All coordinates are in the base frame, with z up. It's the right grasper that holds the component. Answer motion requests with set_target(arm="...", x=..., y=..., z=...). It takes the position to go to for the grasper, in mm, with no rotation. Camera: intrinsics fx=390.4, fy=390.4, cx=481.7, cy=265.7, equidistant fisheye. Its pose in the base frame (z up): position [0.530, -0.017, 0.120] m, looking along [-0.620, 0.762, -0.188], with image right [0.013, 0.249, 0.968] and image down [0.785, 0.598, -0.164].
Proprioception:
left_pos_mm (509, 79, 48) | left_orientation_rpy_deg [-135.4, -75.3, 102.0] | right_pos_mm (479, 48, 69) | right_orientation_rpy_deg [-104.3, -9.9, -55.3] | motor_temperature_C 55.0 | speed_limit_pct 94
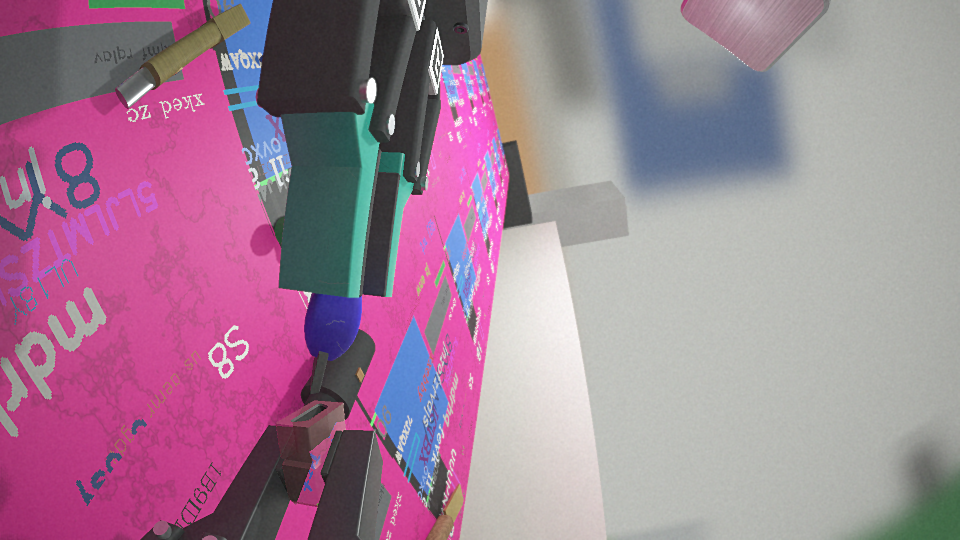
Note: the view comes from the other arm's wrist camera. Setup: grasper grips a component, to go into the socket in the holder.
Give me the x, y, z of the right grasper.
(479, 48, 69)

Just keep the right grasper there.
set_target(arm="right", x=479, y=48, z=69)

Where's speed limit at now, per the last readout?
94%
